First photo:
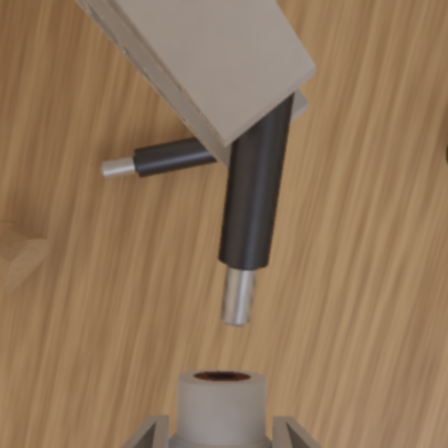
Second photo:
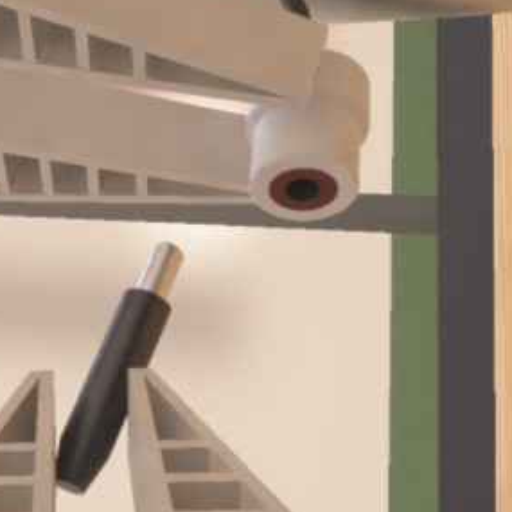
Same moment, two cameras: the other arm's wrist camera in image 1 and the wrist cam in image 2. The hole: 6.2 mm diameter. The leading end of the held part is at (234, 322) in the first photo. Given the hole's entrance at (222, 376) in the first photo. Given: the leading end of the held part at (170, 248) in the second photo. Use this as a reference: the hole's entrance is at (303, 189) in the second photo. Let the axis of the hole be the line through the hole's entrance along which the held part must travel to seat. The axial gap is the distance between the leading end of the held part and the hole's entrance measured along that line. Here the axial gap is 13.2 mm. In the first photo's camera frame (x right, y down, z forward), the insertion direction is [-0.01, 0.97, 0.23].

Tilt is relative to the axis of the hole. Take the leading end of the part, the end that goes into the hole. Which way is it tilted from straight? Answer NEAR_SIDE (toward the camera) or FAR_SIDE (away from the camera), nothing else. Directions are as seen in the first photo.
FAR_SIDE
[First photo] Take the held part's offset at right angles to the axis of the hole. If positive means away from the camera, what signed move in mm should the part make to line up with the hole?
+21.2 mm
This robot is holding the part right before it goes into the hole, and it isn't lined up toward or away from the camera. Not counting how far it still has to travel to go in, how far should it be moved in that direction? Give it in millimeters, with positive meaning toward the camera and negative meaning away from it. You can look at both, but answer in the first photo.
-21.2 mm
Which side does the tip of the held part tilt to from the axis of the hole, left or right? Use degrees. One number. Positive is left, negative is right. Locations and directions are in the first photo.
6
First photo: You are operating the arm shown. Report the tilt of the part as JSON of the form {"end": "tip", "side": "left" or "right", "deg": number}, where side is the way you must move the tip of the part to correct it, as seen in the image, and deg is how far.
{"end": "tip", "side": "right", "deg": 6}
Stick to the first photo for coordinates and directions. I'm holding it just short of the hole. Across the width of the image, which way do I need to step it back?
To the left.
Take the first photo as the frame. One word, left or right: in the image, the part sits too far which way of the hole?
right
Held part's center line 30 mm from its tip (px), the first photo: (259, 142)
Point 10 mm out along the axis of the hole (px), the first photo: (223, 326)
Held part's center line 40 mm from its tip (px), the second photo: (81, 454)
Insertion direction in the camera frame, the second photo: [0.17, -0.87, 0.46]
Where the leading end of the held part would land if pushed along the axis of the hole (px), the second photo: (178, 187)
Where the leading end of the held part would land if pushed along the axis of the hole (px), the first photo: (232, 397)
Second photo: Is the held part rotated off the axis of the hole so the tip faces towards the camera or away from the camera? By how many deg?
Towards, 5°
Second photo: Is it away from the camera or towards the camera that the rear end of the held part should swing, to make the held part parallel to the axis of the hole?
Towards
